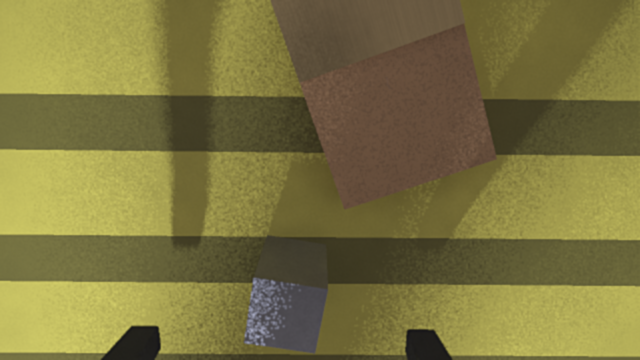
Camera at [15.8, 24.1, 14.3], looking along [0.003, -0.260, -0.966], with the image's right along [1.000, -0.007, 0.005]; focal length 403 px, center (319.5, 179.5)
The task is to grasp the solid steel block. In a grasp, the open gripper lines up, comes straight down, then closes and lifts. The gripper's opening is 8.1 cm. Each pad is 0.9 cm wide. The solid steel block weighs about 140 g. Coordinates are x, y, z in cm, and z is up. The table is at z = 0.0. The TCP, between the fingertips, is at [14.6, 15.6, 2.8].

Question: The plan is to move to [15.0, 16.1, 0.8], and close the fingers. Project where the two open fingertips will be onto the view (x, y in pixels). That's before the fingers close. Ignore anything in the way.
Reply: [192, 291] and [407, 294]

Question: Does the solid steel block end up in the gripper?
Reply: Yes

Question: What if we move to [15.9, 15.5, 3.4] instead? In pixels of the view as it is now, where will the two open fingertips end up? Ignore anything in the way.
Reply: [197, 351] and [451, 354]

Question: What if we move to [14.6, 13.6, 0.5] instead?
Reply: [187, 345] and [391, 347]
